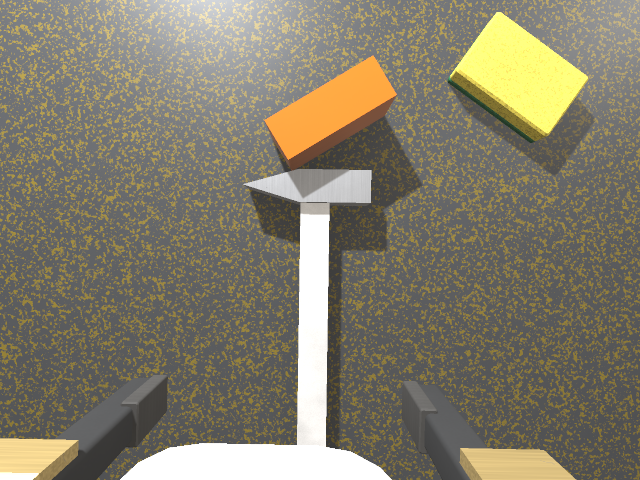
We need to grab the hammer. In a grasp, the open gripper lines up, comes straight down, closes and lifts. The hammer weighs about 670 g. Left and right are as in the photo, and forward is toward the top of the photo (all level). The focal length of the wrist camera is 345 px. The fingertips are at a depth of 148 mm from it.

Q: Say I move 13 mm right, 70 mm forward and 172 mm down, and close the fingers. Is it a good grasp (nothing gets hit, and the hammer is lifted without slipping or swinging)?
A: Yes

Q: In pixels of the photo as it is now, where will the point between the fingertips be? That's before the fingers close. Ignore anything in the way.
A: [315, 235]

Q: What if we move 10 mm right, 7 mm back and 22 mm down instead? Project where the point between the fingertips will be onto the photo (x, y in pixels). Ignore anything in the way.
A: [309, 390]

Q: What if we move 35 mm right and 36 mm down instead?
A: [356, 365]

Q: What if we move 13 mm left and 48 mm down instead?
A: [268, 358]

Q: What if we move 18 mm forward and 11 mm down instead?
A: [287, 345]

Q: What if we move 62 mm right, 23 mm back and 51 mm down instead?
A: [399, 394]

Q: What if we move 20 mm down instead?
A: [288, 378]

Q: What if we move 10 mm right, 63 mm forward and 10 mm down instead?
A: [310, 247]

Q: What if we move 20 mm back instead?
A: [285, 443]
